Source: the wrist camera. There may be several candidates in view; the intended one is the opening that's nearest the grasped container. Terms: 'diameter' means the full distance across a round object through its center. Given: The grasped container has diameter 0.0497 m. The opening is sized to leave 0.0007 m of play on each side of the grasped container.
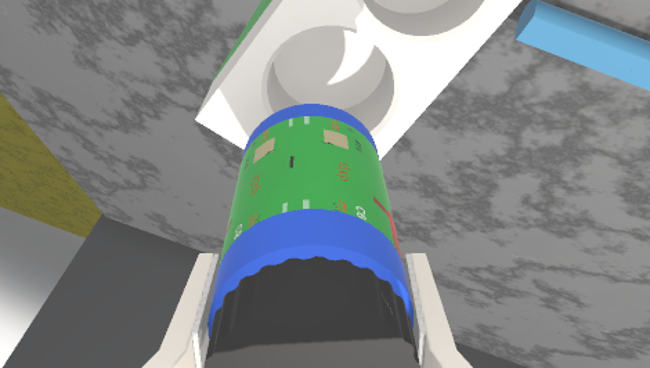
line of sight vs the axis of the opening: 26°
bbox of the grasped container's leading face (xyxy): [248, 106, 372, 212]
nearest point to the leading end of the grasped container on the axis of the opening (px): (331, 117)
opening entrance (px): (330, 91)
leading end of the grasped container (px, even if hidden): (311, 161)
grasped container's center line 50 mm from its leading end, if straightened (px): (306, 265)
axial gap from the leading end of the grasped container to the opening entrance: 21.3 mm
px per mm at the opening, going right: 2.5
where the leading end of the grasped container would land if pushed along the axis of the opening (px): (312, 131)
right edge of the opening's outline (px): (394, 91)
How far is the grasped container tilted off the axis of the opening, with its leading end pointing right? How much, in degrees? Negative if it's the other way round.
-2
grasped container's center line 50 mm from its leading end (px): (311, 264)
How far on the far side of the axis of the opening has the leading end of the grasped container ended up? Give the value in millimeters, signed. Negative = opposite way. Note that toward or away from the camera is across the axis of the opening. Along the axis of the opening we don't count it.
18.3
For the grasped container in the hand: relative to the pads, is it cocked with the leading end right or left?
left
